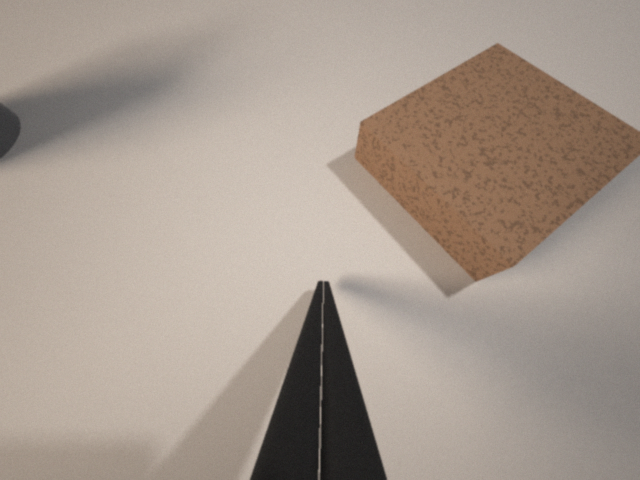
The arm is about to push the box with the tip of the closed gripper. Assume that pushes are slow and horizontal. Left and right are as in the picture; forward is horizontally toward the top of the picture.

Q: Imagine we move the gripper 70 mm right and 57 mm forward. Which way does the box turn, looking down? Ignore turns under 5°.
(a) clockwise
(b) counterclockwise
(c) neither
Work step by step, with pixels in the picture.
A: The push goes from (323, 285) to (458, 175).
In the picture, it goes mostly right.
The center of mass is at (487, 150). Projected to the push's height, it's at (481, 157).
The push's line passes through the center of mass.
Pushing right, through the center of mass, slides it with almost no turn.
Answer: c

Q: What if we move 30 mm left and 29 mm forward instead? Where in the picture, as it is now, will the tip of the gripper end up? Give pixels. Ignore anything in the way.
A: (260, 224)

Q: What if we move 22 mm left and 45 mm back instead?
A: (263, 406)
